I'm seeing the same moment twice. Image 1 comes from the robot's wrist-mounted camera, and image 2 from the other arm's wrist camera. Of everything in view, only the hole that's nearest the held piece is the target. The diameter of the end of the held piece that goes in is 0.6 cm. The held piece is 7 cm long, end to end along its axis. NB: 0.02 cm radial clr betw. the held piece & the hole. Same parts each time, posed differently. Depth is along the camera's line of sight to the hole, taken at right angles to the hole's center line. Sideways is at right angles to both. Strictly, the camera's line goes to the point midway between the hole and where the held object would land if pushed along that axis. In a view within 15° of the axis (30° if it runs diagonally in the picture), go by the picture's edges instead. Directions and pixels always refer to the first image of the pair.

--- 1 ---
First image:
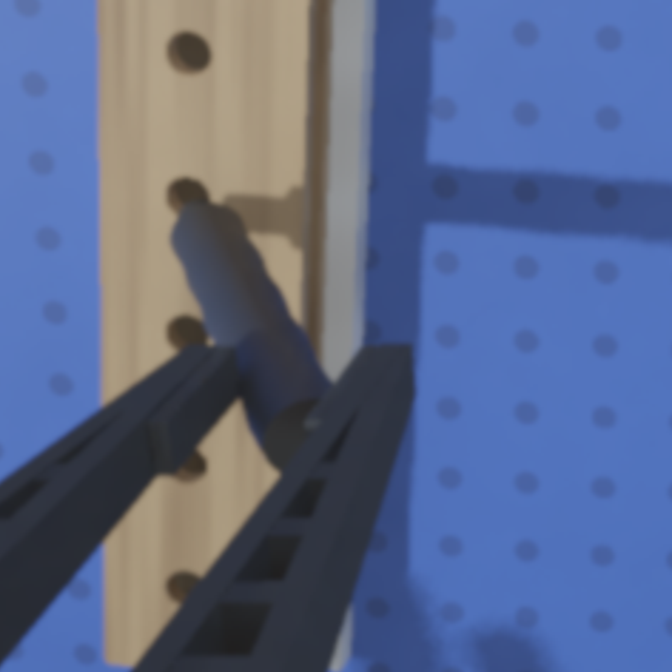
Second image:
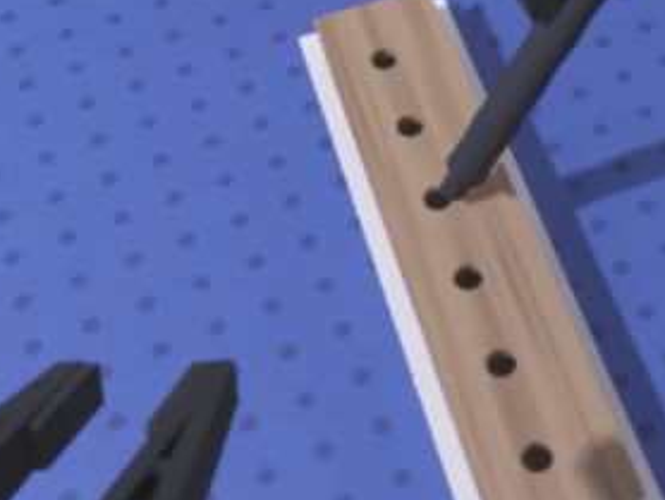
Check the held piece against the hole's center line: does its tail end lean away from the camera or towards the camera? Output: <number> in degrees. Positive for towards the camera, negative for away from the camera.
26
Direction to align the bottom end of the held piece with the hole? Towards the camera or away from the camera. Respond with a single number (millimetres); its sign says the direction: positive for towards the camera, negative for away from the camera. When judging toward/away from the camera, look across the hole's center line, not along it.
-1.2
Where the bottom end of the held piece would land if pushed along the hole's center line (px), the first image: (208, 210)

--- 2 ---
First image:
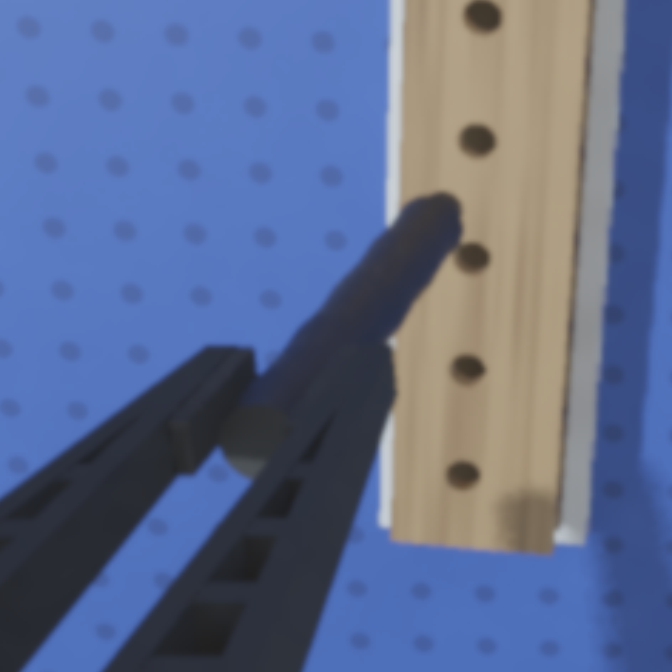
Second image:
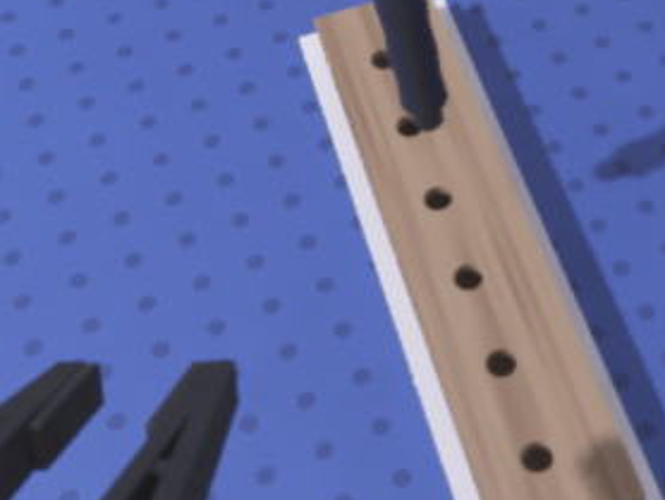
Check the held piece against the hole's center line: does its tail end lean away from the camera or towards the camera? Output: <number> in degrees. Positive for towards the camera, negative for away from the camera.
2
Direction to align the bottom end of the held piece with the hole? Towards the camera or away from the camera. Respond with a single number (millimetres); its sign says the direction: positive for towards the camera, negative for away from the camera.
-0.8
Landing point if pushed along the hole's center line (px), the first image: (485, 140)

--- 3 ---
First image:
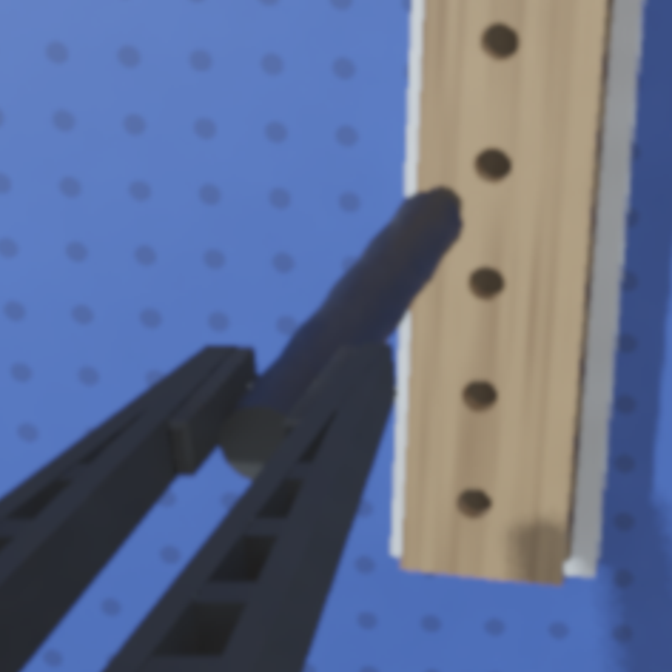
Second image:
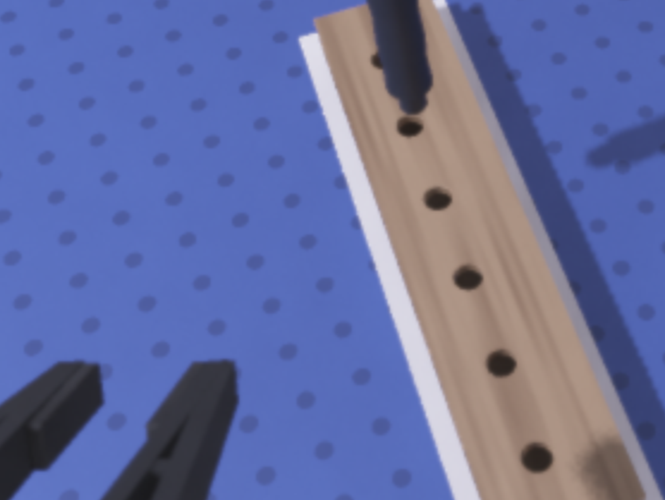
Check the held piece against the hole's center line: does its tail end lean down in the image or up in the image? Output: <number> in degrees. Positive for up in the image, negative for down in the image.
0
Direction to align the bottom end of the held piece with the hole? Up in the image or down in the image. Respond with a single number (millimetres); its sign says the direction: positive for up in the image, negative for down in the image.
-4.6
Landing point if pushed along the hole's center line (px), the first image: (491, 140)

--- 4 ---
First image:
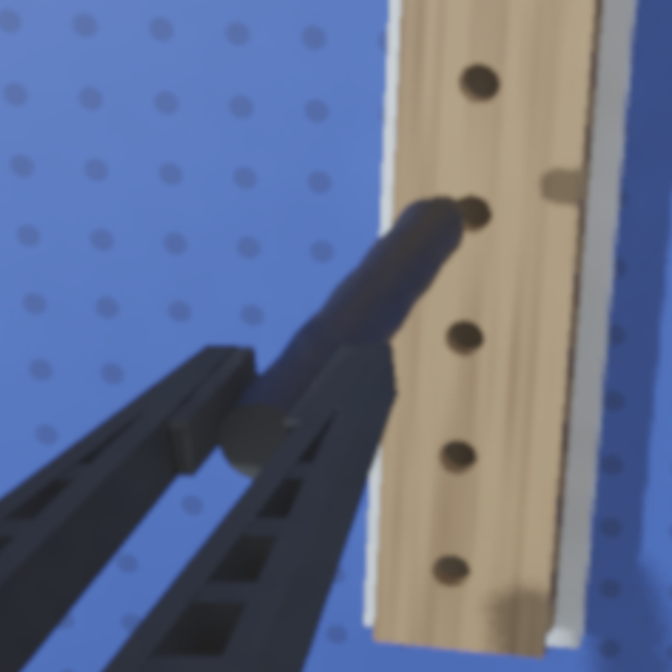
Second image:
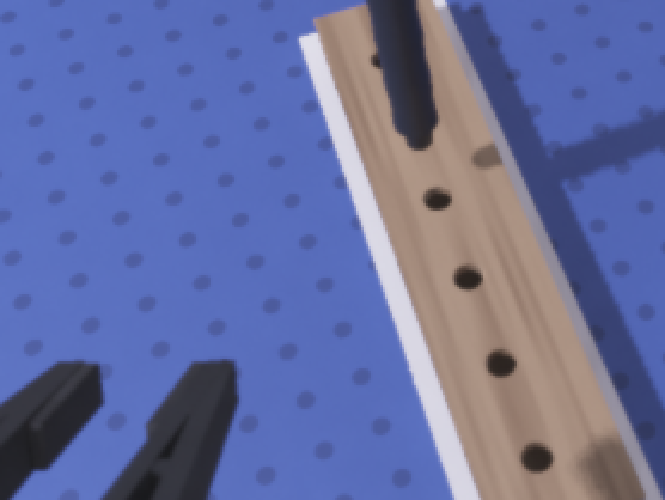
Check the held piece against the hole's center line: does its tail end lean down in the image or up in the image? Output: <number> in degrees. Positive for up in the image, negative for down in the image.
0
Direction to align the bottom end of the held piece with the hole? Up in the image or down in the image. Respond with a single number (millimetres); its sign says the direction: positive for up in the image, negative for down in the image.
-5.8
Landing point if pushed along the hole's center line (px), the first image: (470, 180)
